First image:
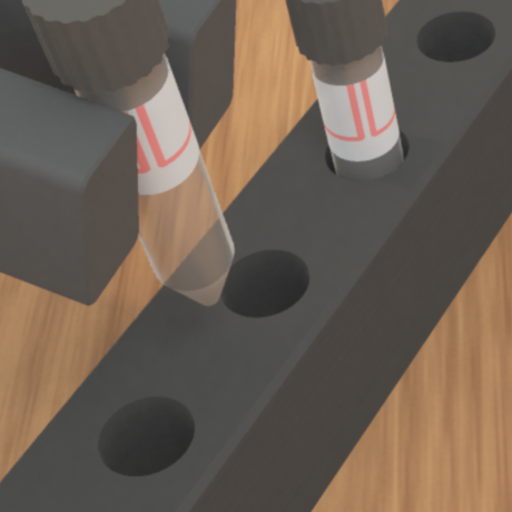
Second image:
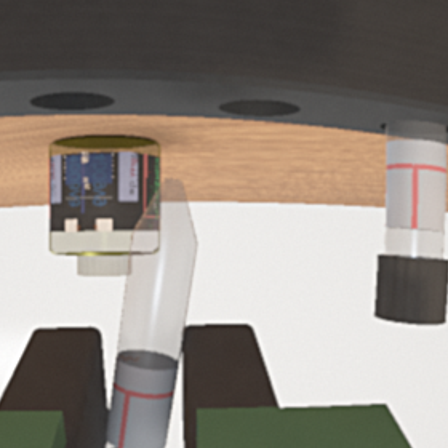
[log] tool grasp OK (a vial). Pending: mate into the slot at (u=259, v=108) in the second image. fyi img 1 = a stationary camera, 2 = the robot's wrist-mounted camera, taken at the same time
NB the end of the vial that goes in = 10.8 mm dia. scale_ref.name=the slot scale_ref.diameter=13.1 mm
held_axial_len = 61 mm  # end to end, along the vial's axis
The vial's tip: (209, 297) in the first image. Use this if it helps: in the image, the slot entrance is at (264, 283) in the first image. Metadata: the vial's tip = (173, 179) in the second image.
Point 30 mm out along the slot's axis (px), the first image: (219, 128)
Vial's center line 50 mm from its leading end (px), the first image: (110, 47)
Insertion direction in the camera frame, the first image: [0.14, 0.73, 0.66]
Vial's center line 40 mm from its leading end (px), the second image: (140, 413)
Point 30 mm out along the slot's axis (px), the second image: (256, 294)
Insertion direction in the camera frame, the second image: [0.01, -0.98, -0.22]
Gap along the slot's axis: 11.8 mm
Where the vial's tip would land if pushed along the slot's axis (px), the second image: (174, 106)
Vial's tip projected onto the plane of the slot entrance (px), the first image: (228, 354)

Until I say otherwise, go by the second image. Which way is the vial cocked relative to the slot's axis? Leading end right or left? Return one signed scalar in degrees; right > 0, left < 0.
8

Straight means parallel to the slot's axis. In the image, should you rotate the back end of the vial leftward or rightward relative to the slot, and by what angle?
Rightward, 8°

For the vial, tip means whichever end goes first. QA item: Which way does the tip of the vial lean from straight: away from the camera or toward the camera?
The tip leans 3° toward the camera.

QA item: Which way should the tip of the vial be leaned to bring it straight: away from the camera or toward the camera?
The tip should be leaned 3° away from the camera.
